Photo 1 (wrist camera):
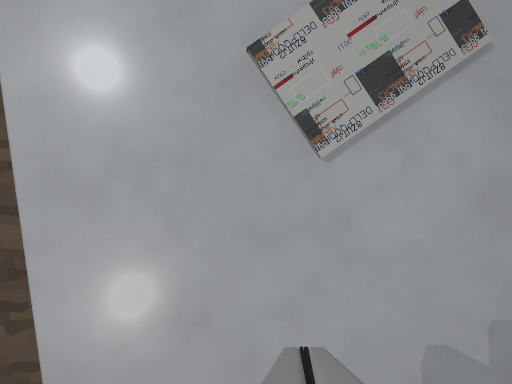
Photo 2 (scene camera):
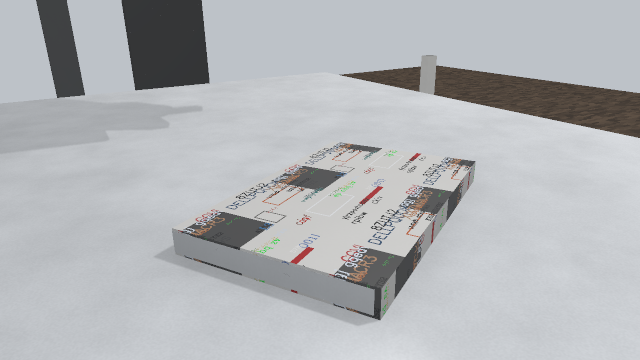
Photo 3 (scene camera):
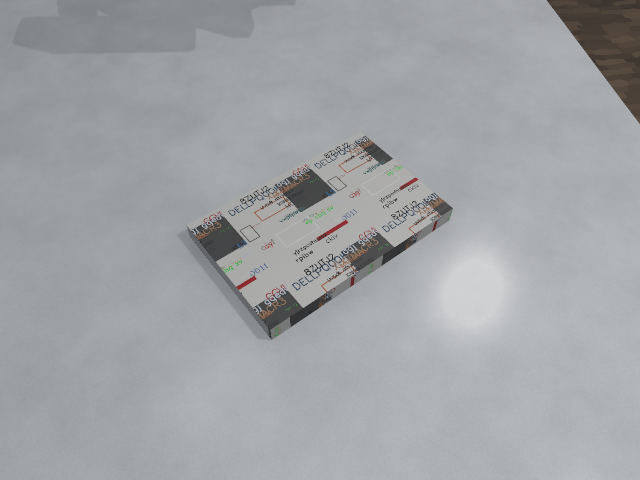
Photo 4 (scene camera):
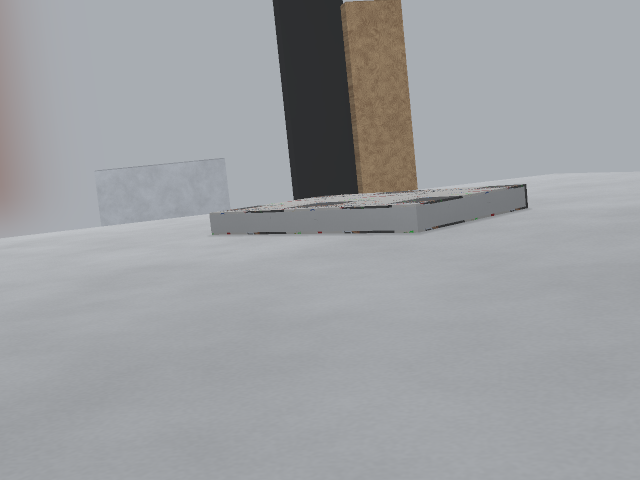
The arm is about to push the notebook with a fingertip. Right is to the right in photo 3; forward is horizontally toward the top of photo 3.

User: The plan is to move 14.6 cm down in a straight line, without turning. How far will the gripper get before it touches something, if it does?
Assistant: All the way
